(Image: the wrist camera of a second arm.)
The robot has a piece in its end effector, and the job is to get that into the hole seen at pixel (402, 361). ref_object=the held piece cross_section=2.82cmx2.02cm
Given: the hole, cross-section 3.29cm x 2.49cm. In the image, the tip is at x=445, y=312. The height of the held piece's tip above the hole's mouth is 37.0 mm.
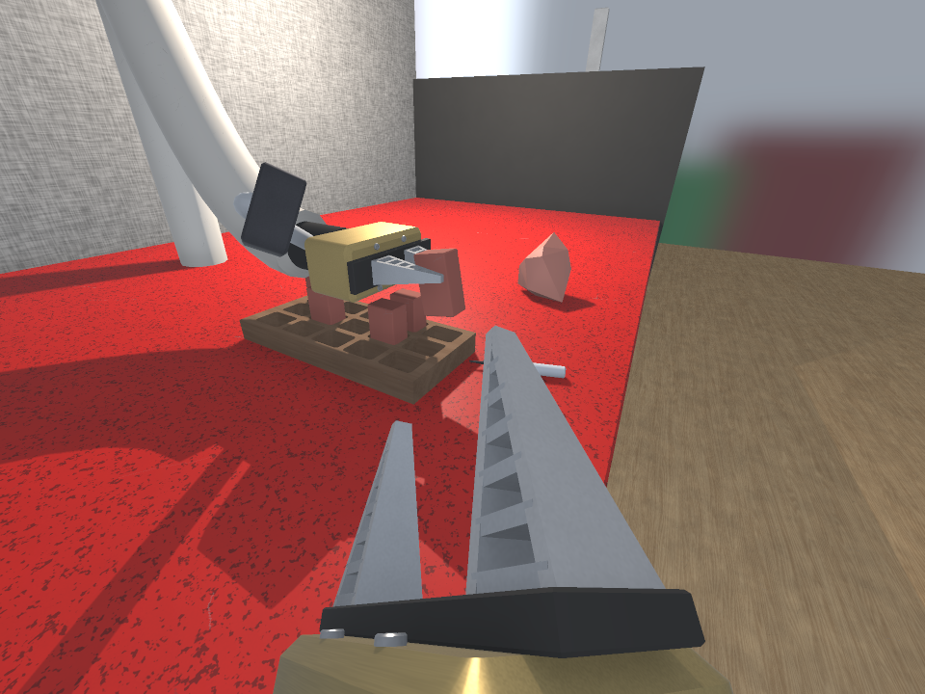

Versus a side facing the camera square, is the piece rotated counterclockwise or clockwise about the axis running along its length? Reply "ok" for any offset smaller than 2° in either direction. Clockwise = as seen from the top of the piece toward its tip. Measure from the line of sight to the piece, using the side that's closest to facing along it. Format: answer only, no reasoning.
clockwise
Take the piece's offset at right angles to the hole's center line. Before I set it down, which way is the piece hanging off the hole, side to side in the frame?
Right
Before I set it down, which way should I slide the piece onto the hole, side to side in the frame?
Left
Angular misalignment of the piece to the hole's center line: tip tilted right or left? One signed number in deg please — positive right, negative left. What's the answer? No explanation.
+9
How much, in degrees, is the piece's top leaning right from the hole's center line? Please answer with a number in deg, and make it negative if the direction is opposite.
-9
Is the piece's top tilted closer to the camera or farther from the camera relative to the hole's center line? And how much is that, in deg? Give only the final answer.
farther, 7°
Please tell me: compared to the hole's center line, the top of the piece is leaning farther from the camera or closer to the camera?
farther
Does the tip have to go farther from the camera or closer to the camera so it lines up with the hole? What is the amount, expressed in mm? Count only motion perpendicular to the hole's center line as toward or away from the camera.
closer, 12 mm
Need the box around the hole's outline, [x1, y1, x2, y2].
[376, 349, 427, 373]
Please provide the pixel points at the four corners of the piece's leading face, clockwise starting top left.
x=425, y=315, x=437, y=308, x=464, y=309, x=453, y=317
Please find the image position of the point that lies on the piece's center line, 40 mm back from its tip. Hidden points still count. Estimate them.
x=437, y=263
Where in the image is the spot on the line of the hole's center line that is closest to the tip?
x=399, y=319
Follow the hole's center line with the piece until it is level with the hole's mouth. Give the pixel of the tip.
x=444, y=352
